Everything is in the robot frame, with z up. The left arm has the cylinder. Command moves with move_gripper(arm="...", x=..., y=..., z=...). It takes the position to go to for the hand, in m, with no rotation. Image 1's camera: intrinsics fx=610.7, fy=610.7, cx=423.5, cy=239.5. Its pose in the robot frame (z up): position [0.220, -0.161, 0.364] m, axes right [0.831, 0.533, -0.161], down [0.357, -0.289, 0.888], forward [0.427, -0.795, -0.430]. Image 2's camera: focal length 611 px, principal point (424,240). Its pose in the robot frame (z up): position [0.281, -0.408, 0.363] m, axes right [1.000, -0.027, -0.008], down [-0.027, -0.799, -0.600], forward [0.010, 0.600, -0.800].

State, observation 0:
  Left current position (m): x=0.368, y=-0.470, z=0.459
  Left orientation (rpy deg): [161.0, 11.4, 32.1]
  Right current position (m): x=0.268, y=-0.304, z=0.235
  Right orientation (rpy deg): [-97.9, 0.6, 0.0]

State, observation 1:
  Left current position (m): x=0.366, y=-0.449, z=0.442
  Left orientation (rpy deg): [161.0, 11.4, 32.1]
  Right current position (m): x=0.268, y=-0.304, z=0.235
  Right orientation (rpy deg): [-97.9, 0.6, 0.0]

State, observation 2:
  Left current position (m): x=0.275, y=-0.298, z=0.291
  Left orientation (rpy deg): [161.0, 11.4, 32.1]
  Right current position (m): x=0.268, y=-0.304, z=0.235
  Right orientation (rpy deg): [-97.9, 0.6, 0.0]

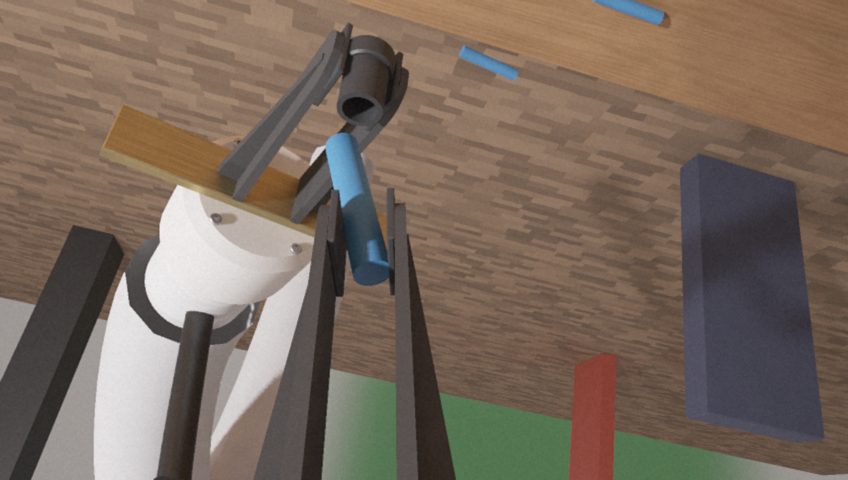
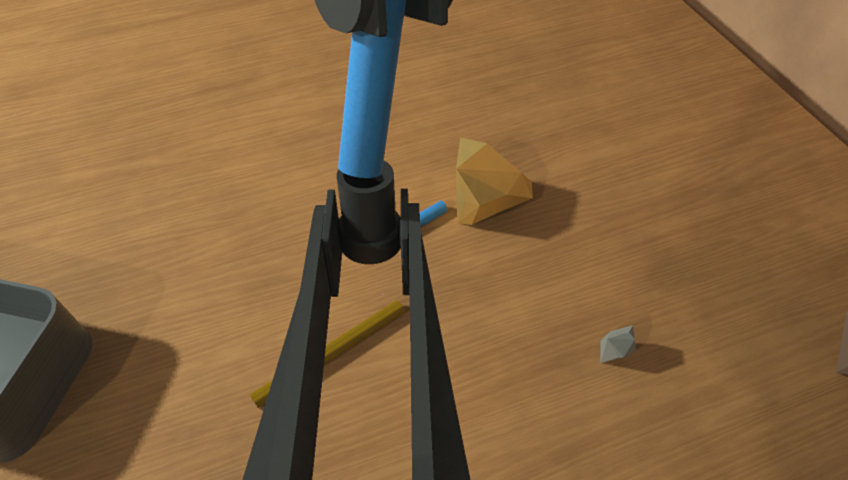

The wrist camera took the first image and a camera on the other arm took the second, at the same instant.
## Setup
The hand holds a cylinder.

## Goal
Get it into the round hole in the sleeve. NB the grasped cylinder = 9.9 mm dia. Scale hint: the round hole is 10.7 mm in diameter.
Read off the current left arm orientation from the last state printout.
[161.0, 11.4, 32.1]
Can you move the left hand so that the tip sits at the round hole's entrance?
move_gripper(arm="left", x=0.275, y=-0.291, z=0.281)
